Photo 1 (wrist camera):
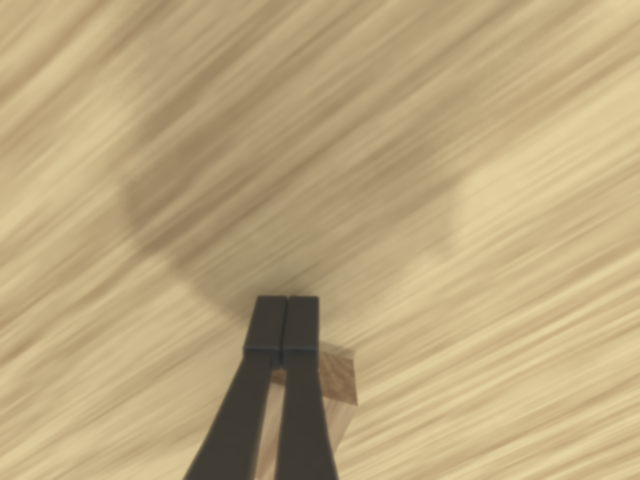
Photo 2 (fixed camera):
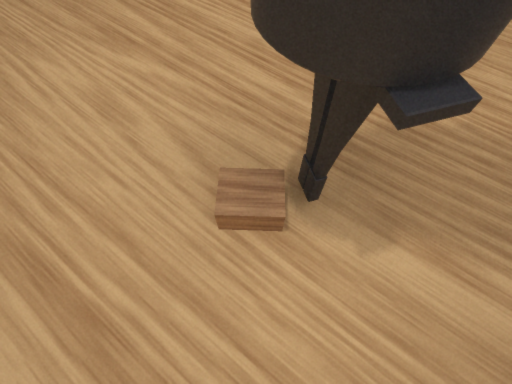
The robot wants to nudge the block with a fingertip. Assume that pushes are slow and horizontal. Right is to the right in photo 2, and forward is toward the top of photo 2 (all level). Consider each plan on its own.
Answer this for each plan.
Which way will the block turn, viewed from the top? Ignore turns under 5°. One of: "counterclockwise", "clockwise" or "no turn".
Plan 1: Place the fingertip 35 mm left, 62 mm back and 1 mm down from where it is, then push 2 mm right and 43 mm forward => counterclockwise
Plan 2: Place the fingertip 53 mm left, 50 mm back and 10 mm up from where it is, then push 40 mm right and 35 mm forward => counterclockwise
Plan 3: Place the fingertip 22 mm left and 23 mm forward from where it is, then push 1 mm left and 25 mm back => clockwise
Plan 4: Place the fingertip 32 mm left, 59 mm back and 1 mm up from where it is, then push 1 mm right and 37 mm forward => counterclockwise
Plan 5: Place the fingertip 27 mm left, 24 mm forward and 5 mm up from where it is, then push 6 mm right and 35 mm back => clockwise
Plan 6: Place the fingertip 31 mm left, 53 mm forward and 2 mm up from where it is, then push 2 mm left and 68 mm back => clockwise
